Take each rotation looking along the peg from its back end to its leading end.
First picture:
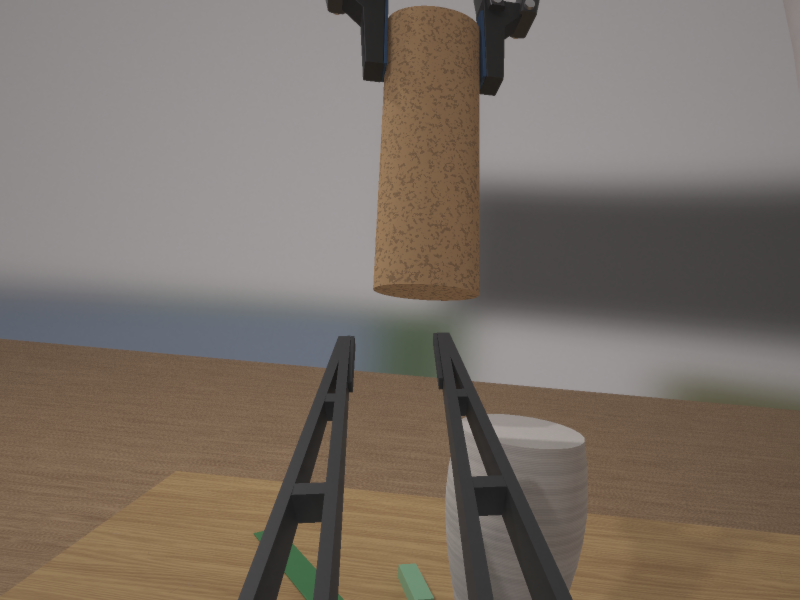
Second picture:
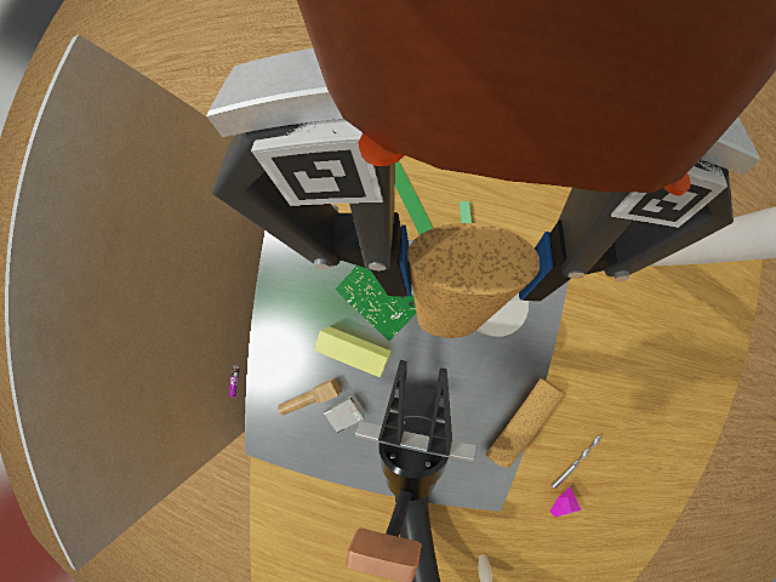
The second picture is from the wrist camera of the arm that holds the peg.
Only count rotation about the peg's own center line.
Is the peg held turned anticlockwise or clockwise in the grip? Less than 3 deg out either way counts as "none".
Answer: none
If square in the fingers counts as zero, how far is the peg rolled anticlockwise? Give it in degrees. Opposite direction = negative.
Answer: -2
